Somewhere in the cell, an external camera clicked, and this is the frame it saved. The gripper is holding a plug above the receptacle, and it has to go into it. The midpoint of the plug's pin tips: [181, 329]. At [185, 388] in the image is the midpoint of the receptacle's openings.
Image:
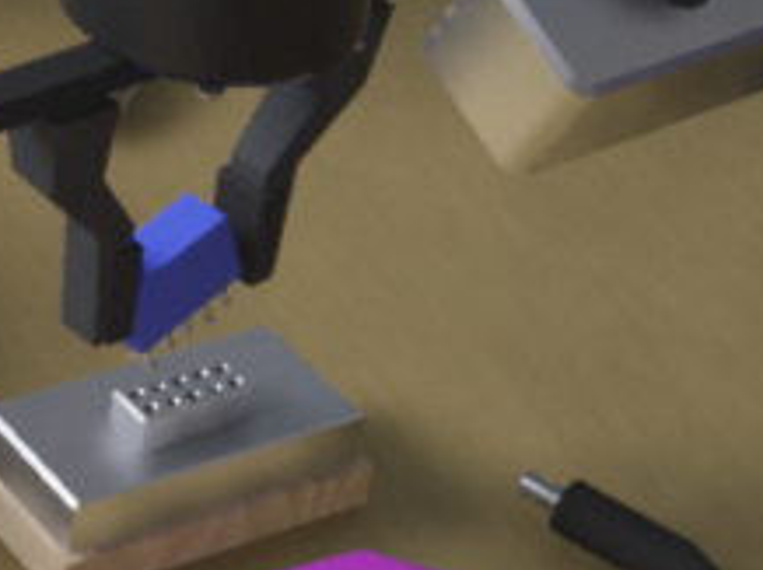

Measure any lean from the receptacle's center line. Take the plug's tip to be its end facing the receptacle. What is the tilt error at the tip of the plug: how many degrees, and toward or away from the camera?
13° away from the camera
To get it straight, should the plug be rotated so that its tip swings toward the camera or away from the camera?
Toward the camera
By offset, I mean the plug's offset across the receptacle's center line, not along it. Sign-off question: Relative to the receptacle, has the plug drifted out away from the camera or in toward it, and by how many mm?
In toward the camera, 2.6 mm
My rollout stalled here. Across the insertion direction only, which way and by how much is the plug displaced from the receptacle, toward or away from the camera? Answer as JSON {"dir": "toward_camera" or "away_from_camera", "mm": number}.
{"dir": "toward_camera", "mm": 2.6}
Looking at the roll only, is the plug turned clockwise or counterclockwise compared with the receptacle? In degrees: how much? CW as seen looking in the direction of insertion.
counterclockwise, 8 degrees
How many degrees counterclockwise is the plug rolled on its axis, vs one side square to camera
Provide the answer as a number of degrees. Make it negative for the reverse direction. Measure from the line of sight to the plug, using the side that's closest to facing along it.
31
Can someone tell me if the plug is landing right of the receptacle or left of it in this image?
It's landing left of it.
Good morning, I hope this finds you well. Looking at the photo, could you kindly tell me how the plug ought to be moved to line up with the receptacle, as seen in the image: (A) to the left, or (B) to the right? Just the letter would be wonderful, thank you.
B
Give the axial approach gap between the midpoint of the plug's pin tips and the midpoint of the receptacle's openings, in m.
0.0155 m
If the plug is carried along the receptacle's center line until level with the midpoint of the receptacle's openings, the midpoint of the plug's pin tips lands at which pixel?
[171, 394]
